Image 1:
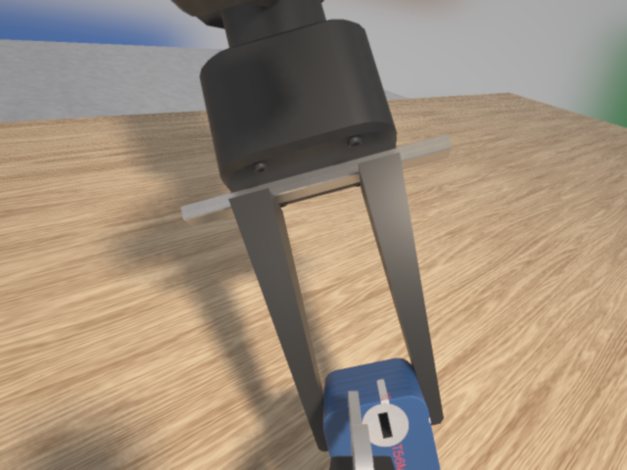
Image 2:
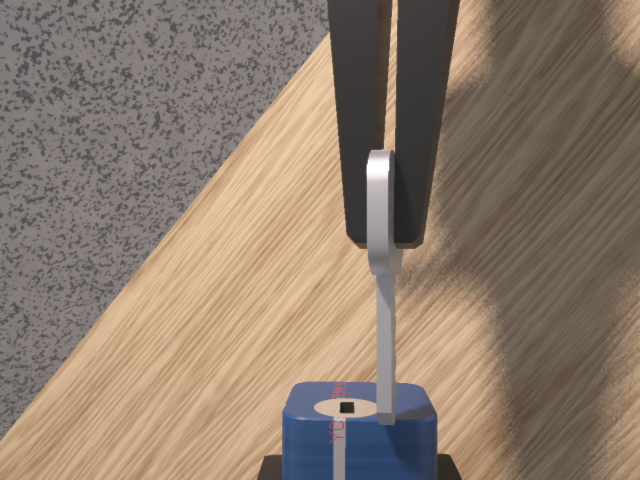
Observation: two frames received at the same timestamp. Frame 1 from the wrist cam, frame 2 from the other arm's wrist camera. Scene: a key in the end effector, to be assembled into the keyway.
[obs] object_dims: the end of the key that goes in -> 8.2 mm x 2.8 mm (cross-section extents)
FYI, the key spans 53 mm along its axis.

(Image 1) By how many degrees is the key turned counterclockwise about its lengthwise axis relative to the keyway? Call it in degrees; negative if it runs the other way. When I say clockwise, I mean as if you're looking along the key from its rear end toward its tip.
-12
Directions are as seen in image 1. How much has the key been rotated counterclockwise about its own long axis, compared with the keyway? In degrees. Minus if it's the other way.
-12
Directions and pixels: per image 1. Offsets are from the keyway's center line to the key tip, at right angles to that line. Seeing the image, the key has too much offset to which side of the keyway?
The left
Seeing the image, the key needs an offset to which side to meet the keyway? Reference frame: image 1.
The right
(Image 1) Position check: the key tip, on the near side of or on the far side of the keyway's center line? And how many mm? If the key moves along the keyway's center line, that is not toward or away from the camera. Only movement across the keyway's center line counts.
Near side, 10.0 mm
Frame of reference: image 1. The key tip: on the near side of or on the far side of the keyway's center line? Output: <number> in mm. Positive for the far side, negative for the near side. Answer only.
-10.0
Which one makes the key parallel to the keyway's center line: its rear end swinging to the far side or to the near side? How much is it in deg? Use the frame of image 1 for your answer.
Near side, 2°
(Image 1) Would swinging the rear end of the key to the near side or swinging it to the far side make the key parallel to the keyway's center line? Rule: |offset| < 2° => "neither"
Near side
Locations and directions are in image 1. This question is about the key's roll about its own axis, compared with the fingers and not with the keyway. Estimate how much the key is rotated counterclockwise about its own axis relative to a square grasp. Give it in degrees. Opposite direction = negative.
0
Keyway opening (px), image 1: (385, 425)
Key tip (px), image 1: (352, 398)
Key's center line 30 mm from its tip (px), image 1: (359, 458)
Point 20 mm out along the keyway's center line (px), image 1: (392, 462)
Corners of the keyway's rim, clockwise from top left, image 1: (377, 413), (387, 411), (393, 436), (383, 438)
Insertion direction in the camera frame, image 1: [0.03, -0.17, 0.99]
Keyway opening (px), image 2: (347, 407)
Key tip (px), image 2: (386, 423)
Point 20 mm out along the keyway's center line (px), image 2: (347, 314)
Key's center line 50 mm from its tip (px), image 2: (386, 167)
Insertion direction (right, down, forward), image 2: [0.00, 1.00, 0.00]
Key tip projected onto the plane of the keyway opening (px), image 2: (386, 424)
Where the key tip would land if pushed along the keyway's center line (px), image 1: (352, 398)
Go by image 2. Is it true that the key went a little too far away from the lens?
No
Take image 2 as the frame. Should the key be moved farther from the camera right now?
Yes
